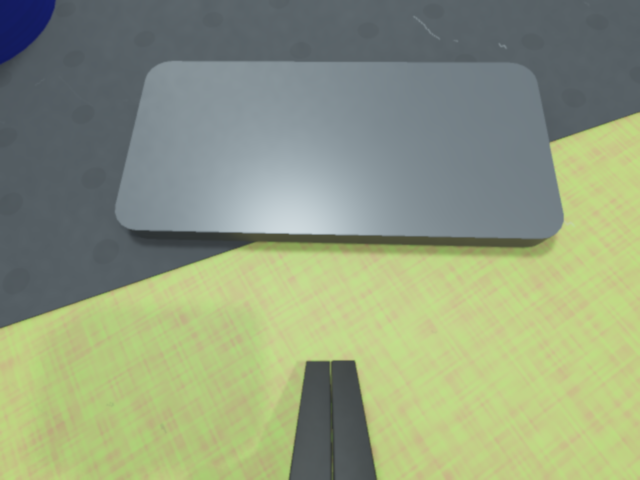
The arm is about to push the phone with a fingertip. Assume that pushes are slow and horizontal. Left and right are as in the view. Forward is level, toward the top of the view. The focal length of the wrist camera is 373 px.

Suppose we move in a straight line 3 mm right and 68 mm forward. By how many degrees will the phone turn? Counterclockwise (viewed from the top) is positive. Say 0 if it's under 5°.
0

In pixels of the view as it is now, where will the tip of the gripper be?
[338, 177]

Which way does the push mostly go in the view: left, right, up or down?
up

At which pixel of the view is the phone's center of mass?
[336, 147]

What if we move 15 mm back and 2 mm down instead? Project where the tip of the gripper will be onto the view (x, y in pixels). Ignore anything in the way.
[331, 435]
